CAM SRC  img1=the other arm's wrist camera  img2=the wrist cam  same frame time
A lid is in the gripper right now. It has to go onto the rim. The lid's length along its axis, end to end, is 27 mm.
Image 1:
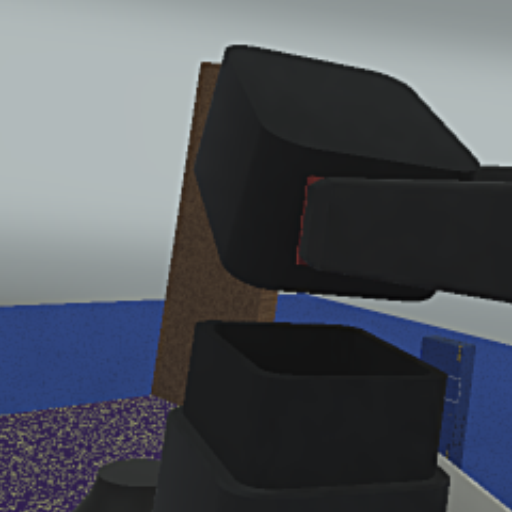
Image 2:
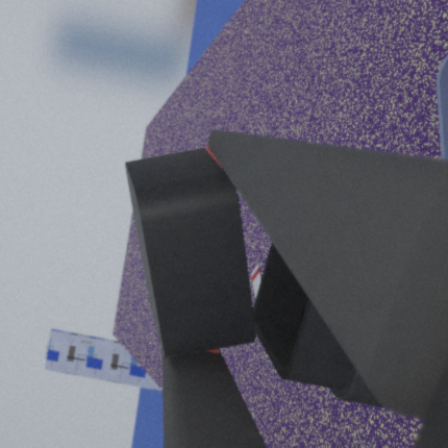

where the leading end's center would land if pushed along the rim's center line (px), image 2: [294, 251]

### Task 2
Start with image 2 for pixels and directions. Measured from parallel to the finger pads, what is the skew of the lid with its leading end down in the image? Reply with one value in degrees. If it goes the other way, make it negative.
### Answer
-22
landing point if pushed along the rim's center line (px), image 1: [294, 334]
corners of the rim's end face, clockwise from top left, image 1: [189, 319], [354, 324], [458, 379], [260, 379]

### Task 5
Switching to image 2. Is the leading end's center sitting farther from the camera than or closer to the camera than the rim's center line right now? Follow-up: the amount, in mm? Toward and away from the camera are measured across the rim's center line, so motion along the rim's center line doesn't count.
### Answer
4 mm closer

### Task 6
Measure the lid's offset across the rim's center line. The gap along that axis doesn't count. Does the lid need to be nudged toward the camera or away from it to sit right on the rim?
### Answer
Away from it
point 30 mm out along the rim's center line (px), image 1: [336, 190]
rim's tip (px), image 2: [285, 284]

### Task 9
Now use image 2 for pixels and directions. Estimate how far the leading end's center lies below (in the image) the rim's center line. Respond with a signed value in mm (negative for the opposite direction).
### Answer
-11

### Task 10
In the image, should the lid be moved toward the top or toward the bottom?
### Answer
Bottom

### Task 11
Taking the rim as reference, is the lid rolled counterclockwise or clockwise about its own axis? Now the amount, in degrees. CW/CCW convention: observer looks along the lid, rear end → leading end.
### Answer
2° clockwise
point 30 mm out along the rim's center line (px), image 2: [194, 267]

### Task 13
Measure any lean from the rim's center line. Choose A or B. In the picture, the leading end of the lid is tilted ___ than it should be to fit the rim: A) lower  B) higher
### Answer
B

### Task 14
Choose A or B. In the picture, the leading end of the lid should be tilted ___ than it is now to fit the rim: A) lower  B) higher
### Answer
A
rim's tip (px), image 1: [315, 347]
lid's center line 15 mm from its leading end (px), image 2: [180, 247]

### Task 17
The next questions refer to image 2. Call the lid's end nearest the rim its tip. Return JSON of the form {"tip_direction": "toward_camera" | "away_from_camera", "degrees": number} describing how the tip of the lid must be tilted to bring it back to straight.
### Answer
{"tip_direction": "away_from_camera", "degrees": 7}

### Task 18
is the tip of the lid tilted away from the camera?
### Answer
no
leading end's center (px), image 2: [227, 239]
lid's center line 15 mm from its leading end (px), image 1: [329, 159]
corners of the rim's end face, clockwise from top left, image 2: [284, 196], [332, 236], [285, 387], [249, 322]
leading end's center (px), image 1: [309, 225]

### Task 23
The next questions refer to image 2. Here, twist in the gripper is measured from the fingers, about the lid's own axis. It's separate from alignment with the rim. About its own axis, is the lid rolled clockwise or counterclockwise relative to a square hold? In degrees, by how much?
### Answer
0°

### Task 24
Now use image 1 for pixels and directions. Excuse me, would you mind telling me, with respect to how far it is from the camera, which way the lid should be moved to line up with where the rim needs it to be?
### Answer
Nearer the camera

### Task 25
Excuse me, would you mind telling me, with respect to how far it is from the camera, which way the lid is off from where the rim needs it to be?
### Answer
Too far from the camera
